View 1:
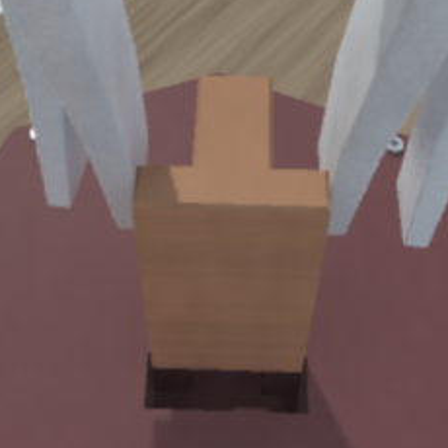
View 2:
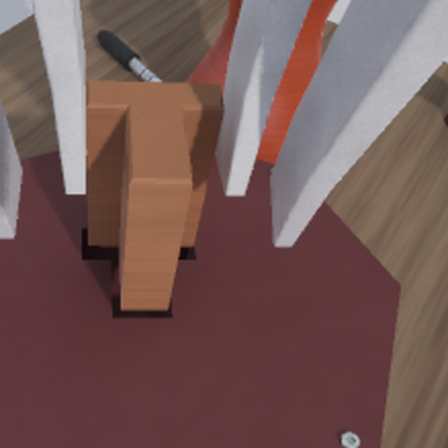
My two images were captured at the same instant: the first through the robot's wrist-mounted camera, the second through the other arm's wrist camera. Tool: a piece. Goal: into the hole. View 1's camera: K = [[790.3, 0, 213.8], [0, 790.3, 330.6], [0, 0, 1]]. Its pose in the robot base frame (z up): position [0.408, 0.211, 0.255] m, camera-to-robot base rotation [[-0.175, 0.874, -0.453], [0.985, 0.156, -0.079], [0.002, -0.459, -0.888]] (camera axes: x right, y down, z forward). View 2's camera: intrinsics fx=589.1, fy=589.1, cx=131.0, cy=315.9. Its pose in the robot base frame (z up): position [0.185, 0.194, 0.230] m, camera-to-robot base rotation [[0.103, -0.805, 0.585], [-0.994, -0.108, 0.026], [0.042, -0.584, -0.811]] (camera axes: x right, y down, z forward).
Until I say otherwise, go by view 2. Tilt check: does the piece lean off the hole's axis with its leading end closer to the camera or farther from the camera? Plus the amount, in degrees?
farther, 5°
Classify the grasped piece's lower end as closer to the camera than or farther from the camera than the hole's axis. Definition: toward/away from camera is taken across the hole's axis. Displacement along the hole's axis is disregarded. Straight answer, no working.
closer
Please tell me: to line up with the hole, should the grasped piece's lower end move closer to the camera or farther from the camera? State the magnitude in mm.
farther, 4 mm
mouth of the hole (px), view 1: (228, 337)
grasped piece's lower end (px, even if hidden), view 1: (228, 310)
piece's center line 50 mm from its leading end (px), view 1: (232, 167)
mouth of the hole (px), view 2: (139, 270)
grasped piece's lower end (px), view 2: (141, 265)
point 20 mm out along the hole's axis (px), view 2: (143, 229)
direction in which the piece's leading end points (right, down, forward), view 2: [-0.05, 0.51, 0.86]
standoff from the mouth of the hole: 7 mm
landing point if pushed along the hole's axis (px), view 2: (140, 279)
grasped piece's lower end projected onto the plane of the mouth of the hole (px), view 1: (228, 323)
